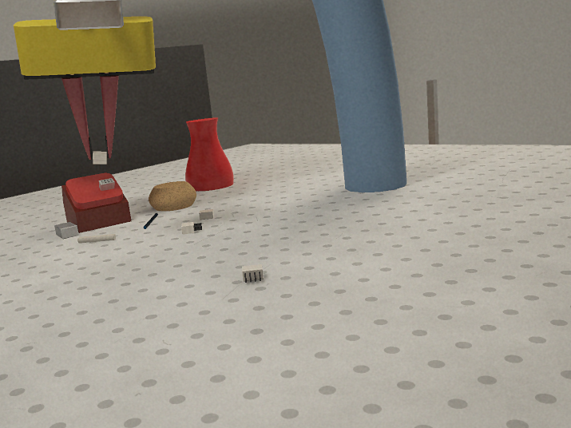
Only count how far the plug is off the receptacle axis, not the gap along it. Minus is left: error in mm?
-6.9 mm
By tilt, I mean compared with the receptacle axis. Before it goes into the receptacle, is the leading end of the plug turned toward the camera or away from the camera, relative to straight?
toward
